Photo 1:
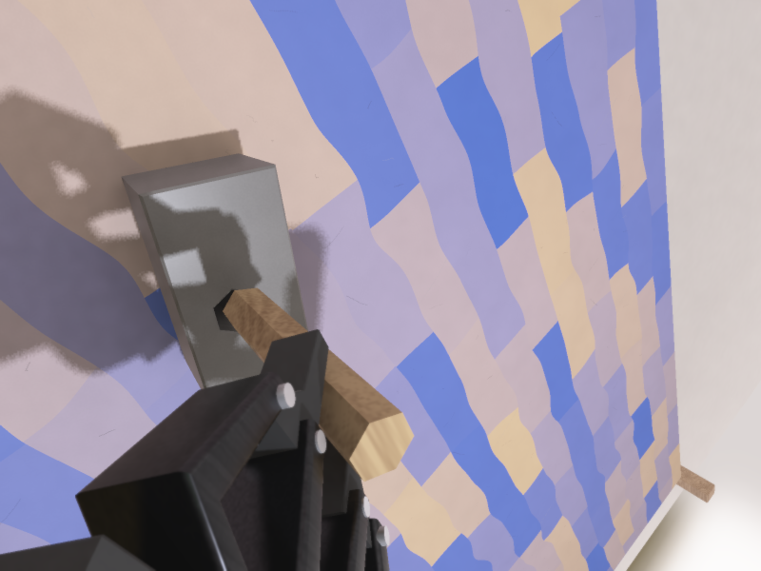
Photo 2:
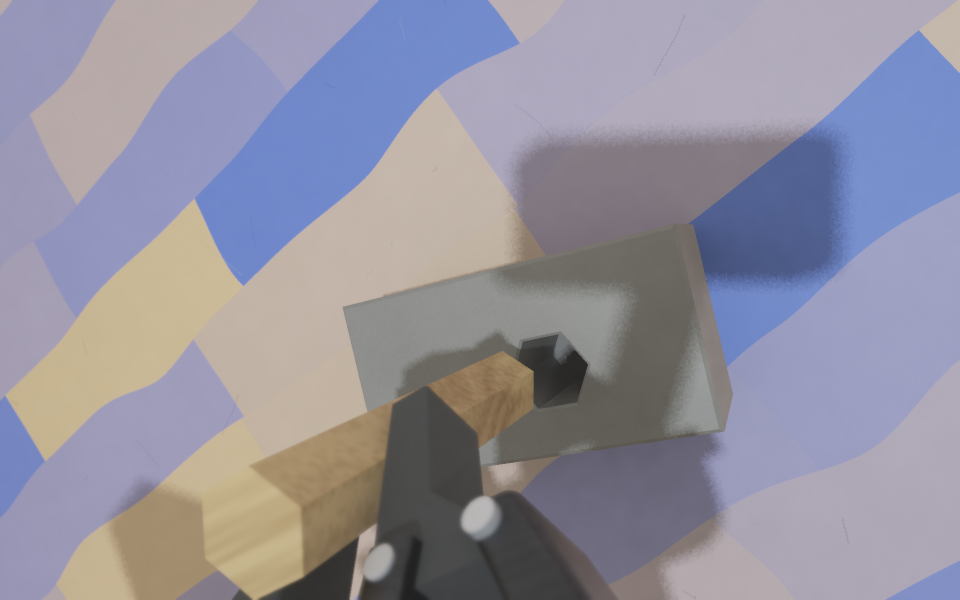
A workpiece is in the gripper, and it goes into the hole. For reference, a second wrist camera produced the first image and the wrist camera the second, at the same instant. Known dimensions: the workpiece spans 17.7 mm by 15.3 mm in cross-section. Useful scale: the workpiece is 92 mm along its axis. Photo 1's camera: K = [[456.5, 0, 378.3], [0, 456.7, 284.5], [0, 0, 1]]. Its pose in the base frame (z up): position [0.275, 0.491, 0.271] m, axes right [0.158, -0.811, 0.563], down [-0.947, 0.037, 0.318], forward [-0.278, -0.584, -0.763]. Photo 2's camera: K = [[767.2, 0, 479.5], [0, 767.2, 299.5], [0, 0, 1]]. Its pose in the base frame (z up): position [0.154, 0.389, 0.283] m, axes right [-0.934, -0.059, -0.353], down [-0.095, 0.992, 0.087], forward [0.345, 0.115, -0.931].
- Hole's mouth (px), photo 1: (238, 312)
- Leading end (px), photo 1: (246, 308)
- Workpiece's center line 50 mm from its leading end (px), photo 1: (302, 365)
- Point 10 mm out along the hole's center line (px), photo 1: (246, 321)
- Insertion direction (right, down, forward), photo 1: [-0.56, -0.32, 0.76]
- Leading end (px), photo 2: (502, 387)
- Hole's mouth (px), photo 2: (548, 372)
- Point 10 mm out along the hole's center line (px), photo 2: (537, 379)
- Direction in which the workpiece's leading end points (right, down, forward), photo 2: [0.37, -0.10, 0.92]
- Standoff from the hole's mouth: 14.1 mm
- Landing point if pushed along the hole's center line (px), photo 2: (520, 377)
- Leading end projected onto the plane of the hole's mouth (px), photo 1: (234, 295)
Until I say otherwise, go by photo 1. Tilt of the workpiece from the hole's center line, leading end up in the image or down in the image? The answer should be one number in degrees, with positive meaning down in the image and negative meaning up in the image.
1
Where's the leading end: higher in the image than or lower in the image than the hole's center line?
Higher
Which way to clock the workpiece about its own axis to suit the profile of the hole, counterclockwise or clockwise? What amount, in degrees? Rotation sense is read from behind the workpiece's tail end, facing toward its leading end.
Clockwise, 16°
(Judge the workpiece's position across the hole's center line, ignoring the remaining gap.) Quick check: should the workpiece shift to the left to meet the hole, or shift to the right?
It should shift to the right.
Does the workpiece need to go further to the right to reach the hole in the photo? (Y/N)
Y
